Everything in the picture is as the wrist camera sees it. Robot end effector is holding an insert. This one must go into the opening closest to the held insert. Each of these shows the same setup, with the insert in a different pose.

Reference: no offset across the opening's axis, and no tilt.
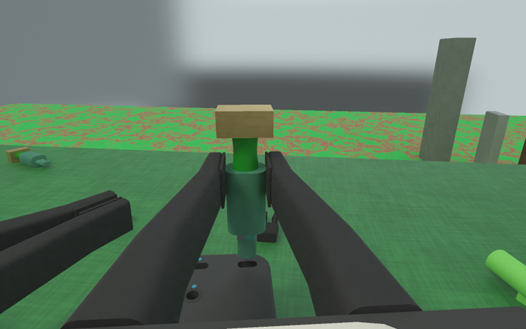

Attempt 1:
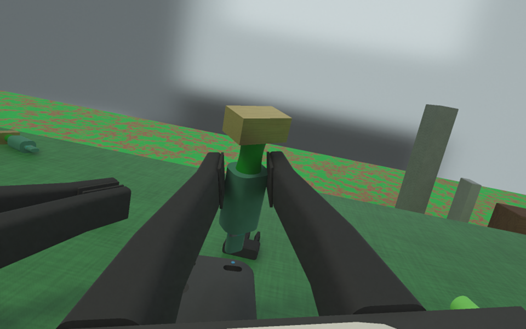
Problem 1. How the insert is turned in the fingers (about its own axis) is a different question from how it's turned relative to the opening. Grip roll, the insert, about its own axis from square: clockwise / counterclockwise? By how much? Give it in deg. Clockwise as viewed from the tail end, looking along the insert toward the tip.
Counterclockwise, 29°

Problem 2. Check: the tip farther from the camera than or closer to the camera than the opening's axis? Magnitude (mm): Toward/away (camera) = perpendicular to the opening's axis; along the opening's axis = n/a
Closer, 1.7 mm
